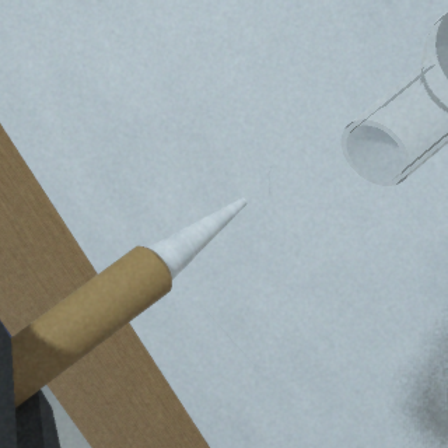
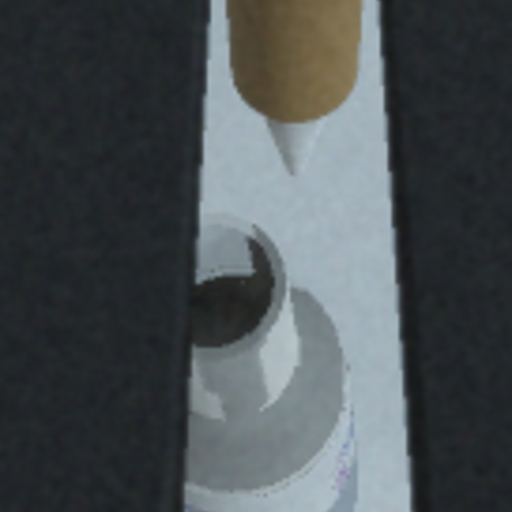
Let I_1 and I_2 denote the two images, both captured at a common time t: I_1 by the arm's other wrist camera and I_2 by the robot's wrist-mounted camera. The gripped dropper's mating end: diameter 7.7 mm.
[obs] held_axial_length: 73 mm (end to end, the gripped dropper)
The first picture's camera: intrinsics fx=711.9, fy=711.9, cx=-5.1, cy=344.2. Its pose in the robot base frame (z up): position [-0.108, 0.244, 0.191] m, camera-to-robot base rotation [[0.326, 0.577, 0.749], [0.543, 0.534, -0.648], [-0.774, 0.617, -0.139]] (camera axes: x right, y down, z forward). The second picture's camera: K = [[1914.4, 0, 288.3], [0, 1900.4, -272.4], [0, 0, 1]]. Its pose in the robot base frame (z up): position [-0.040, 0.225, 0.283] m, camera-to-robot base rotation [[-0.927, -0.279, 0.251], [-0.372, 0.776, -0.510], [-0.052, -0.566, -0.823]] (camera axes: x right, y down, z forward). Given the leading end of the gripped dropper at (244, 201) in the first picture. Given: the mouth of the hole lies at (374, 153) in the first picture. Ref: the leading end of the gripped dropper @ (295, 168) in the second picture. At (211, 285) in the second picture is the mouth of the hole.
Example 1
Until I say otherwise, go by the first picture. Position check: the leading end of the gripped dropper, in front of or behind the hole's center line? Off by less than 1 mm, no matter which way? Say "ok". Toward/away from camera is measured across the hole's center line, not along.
in front
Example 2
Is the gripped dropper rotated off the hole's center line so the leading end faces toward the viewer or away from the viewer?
away
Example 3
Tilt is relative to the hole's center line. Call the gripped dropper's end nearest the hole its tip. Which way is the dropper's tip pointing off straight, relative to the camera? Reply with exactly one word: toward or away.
away
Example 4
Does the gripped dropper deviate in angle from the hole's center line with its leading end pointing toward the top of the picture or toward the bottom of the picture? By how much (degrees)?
2° down
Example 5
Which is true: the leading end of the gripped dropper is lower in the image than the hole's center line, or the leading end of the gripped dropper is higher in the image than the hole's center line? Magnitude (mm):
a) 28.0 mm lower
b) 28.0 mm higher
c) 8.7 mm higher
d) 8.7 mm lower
c
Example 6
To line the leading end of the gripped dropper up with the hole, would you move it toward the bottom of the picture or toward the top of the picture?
down
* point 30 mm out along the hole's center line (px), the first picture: (264, 244)
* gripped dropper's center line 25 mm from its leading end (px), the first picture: (141, 277)
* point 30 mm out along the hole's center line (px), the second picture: (182, 177)
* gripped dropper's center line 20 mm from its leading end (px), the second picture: (294, 76)
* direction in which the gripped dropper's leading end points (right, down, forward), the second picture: [0.01, 0.57, 0.82]
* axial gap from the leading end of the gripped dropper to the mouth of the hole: 30.2 mm
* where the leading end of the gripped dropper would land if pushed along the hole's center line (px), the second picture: (310, 278)
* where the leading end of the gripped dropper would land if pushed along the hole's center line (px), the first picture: (358, 108)
